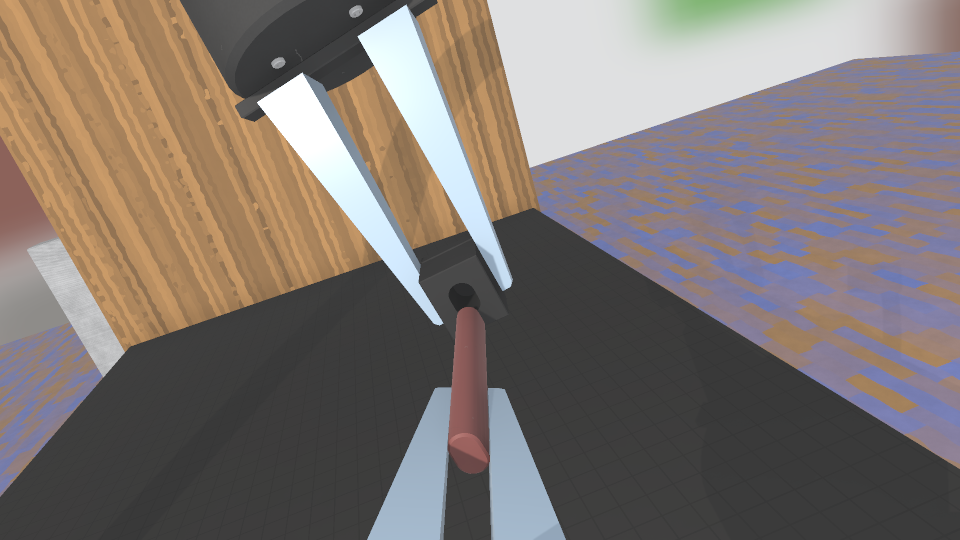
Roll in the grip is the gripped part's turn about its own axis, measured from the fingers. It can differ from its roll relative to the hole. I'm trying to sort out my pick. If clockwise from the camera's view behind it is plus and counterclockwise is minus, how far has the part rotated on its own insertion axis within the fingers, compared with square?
-29°
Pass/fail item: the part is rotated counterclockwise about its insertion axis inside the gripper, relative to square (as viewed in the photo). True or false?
True
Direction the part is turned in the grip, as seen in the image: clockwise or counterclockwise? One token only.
counterclockwise
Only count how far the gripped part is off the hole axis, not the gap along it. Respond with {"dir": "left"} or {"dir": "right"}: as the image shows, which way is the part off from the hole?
{"dir": "right"}
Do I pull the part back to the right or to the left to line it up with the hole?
left
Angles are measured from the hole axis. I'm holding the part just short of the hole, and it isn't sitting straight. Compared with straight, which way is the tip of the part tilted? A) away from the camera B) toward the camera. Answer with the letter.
A
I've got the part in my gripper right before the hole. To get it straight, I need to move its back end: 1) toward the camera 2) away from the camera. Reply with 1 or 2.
2
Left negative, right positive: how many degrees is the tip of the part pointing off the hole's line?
2°
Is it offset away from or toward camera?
Away
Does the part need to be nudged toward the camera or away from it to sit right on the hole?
Toward it
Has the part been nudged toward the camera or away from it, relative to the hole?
Away from it
